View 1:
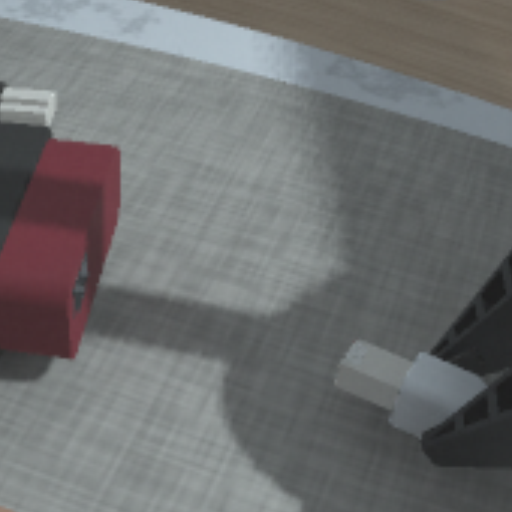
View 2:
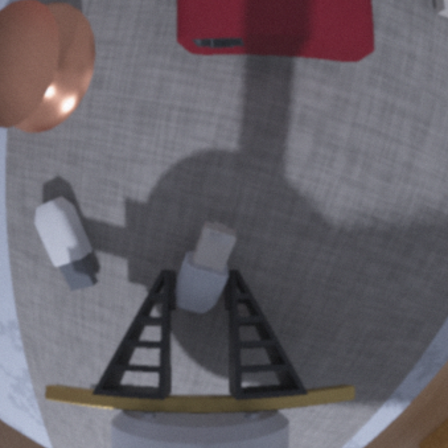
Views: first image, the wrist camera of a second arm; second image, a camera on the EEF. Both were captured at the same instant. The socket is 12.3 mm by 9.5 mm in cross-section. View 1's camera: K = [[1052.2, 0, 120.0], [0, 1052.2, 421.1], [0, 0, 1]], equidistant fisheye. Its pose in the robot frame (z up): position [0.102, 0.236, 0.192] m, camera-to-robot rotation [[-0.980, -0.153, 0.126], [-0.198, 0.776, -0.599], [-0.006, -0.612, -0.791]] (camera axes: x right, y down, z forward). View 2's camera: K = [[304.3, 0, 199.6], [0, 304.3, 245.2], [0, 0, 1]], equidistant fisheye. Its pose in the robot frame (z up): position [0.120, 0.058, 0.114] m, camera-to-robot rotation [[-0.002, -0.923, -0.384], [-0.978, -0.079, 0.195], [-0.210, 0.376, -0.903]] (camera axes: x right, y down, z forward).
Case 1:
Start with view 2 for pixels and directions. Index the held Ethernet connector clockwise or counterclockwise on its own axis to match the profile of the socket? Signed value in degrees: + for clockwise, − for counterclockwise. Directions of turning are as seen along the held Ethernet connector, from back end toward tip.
-12

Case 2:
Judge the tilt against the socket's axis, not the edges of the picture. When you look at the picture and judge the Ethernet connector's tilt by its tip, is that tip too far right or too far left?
The tip is too far right.

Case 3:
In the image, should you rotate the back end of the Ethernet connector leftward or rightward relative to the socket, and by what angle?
Rightward, 19°

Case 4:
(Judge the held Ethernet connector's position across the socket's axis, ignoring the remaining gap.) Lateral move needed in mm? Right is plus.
-1.4 mm

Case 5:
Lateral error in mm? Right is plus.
1.4 mm

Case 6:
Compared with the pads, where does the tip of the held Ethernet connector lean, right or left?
Right

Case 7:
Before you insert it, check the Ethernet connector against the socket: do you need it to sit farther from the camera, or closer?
Closer

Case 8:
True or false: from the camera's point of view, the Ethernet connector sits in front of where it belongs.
False
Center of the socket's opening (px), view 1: [80, 283]
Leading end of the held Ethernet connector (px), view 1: [344, 361]
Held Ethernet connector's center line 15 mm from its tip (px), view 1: [404, 386]
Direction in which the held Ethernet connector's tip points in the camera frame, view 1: [-0.86, -0.40, 0.31]
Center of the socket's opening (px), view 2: [218, 42]
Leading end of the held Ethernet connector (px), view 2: [221, 228]
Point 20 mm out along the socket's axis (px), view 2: [218, 107]
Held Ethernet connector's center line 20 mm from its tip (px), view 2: [203, 273]
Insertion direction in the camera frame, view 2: [0.00, -0.92, -0.38]
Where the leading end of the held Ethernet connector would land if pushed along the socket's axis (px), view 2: [223, 51]
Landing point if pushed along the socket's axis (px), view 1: [82, 321]
